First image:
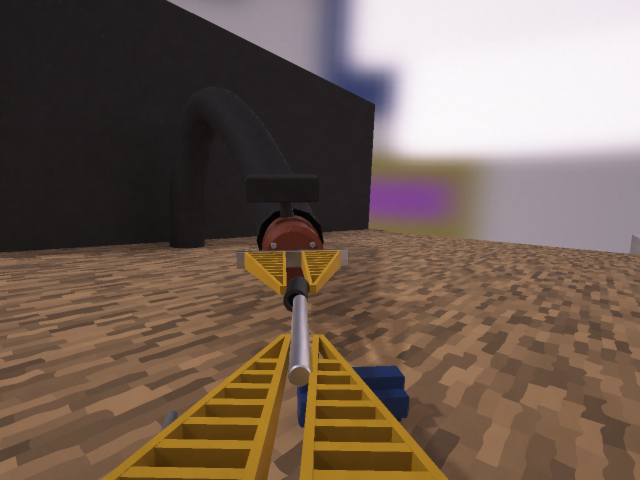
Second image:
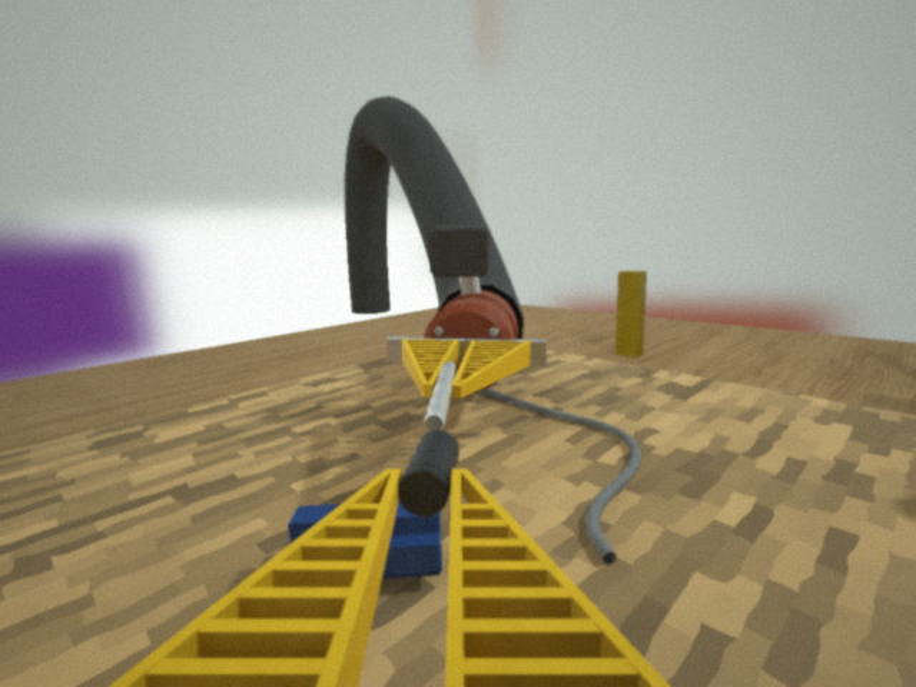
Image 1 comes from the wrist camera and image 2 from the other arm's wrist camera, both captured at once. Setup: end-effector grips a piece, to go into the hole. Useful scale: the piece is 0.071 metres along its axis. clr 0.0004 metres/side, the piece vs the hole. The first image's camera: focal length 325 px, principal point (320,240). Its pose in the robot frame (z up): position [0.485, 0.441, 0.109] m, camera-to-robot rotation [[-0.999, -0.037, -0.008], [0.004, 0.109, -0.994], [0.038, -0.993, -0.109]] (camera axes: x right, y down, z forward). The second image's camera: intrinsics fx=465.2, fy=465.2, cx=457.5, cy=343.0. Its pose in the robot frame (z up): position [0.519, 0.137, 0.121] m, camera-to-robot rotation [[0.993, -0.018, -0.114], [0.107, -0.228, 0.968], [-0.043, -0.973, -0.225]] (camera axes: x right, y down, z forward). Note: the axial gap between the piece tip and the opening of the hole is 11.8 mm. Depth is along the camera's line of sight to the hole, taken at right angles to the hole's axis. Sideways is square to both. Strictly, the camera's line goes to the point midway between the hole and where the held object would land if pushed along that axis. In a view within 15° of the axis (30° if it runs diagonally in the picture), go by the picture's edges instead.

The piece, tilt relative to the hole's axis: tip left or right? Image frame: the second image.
right
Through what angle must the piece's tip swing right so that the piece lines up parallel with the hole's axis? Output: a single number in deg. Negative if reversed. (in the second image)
-3.7
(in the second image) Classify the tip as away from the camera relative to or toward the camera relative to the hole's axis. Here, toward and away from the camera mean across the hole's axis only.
toward
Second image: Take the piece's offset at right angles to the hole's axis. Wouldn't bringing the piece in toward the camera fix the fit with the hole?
No
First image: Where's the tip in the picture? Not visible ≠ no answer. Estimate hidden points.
(299,301)
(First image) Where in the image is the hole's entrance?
(295,300)
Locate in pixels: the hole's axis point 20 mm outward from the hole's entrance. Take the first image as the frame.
(292,314)
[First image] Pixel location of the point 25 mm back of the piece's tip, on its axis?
(299,319)
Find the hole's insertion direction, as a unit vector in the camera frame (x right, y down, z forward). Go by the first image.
[0.00, -0.16, 0.99]
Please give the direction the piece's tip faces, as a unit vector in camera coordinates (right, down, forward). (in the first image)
[-0.06, -0.13, 0.99]
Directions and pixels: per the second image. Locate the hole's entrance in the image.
(438,450)
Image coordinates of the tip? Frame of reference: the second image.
(434,423)
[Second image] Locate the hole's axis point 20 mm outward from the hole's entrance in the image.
(447,426)
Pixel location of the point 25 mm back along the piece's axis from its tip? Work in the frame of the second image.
(440,398)
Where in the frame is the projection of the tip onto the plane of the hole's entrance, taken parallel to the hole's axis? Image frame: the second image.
(427,436)
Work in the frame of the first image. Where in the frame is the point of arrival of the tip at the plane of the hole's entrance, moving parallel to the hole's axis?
(301,293)
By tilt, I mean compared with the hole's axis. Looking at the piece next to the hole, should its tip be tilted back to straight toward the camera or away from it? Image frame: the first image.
Its tip should be tilted back toward the camera.
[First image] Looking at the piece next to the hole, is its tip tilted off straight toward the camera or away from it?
Its tip is tilted off away from the camera.
